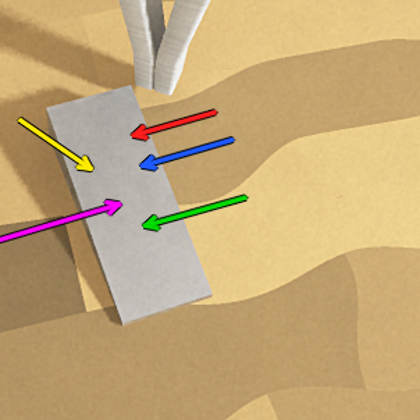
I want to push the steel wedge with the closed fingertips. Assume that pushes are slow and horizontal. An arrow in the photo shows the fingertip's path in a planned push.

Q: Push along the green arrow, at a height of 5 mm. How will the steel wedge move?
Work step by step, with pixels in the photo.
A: The push goes from (245, 197) to (145, 225).
In the photo, it goes mostly left.
The center of mass is at (116, 180).
The push's line passes below the center of mass.
Pushing left, below the center of mass, turns it clockwise.
Answer: It slides, and turns clockwise by about 25° (seen from above).
